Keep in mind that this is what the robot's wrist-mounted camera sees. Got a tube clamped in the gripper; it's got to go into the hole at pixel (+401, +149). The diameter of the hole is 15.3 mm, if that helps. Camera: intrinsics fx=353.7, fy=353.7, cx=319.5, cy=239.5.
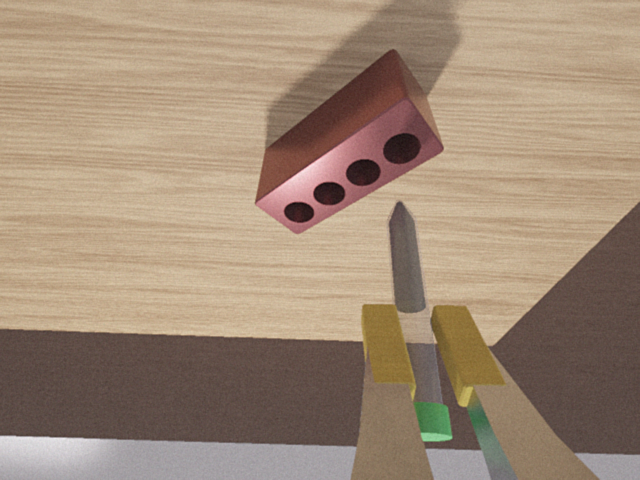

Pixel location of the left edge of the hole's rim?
[383, 153]

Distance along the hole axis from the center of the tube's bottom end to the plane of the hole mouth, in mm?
18.2 mm

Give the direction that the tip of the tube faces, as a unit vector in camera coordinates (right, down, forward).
[0.05, -0.81, 0.59]

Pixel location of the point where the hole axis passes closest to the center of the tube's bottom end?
[407, 178]

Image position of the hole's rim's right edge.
[420, 144]

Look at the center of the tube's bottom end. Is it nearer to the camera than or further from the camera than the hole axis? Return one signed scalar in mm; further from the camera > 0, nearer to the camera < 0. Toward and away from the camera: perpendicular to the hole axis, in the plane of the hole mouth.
11.1

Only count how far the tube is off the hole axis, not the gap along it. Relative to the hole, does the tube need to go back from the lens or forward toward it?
Forward toward the lens, 11.1 mm.

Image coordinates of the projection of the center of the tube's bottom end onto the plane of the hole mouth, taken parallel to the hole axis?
[394, 172]

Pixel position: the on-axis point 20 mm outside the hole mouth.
[408, 181]

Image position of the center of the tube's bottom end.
[399, 201]

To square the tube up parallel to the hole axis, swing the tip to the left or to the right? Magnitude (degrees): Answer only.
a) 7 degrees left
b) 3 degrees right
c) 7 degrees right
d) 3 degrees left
d

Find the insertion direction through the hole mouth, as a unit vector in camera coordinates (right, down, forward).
[0.02, -0.77, 0.64]

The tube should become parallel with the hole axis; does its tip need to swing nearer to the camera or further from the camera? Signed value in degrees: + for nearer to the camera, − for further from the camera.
-3

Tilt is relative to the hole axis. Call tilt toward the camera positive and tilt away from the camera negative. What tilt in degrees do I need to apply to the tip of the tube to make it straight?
-3°
